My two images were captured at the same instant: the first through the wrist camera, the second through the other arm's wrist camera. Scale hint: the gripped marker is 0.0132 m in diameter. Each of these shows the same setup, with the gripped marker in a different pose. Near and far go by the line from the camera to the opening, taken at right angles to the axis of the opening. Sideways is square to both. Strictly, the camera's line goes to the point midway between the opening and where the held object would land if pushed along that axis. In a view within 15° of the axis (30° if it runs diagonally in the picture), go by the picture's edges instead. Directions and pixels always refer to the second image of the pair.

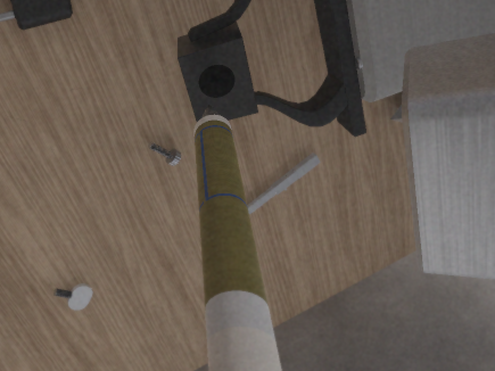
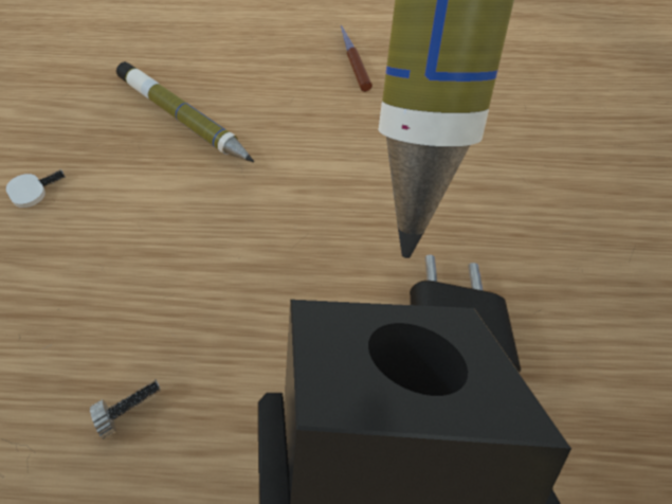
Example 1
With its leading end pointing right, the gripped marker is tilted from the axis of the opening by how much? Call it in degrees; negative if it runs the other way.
1
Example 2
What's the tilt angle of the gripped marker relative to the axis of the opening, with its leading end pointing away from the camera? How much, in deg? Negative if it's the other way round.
0
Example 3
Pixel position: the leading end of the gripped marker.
[406, 256]
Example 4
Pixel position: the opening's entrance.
[416, 355]
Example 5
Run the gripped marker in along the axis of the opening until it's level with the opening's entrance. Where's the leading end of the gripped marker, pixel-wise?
[391, 333]
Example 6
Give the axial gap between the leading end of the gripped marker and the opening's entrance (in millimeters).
16 mm

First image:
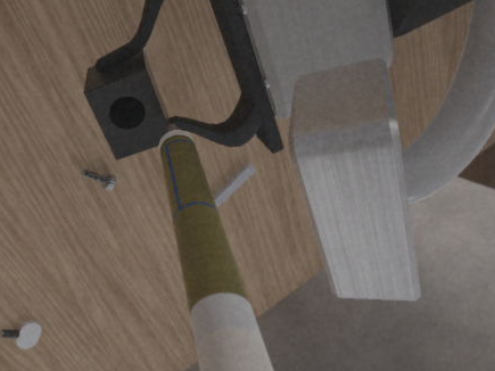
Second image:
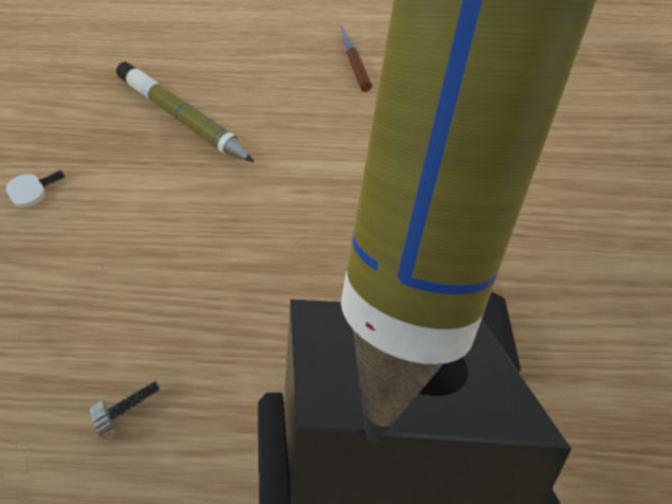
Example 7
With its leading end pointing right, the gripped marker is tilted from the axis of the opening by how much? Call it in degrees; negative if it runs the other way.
-2
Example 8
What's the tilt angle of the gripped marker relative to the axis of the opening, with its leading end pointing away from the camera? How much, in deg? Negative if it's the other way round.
0
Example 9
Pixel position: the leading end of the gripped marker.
[372, 437]
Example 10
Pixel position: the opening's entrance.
[416, 355]
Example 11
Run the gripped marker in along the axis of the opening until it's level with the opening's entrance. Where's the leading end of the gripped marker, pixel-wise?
[371, 443]
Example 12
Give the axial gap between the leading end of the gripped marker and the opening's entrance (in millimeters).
1 mm

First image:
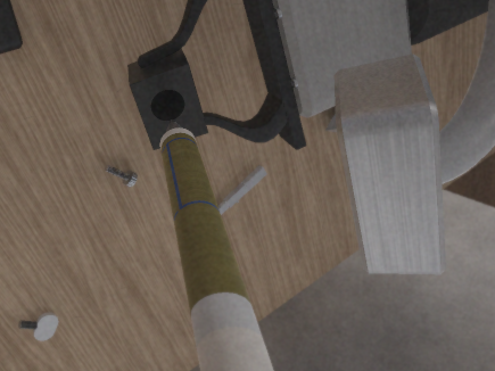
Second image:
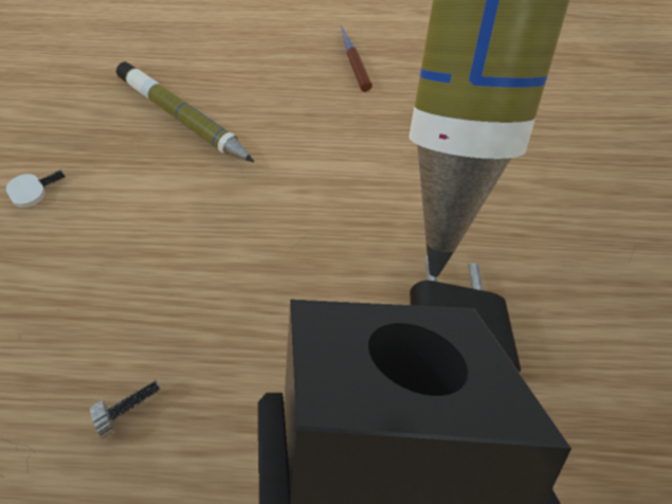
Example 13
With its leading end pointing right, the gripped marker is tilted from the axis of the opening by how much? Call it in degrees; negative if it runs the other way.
0
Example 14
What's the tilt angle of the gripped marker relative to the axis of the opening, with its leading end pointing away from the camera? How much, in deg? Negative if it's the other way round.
0
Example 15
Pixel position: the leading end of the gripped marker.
[433, 274]
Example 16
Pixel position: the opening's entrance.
[416, 355]
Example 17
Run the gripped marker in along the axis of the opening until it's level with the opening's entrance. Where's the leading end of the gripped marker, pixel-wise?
[415, 355]
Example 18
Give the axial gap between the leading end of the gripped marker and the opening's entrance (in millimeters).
16 mm
